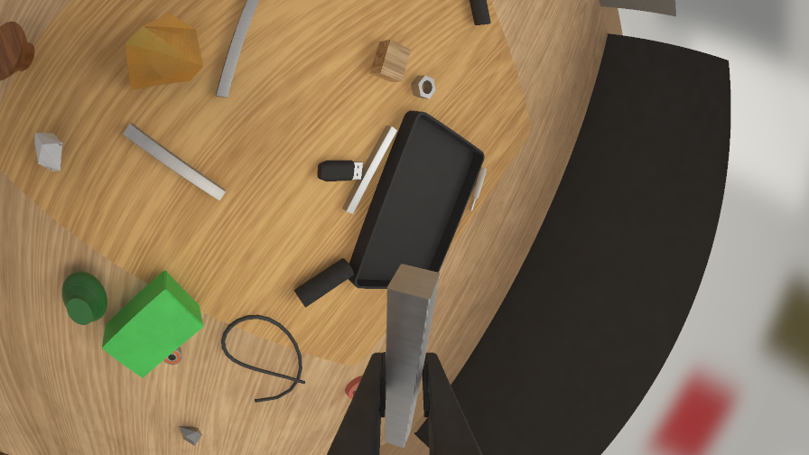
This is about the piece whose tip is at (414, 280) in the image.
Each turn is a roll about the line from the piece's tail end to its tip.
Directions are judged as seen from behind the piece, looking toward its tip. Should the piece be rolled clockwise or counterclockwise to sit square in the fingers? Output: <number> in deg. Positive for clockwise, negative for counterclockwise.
+19
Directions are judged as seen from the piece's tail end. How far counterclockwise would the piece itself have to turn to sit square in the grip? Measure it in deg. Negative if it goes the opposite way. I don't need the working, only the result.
-19
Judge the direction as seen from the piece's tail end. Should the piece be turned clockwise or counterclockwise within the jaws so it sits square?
Clockwise
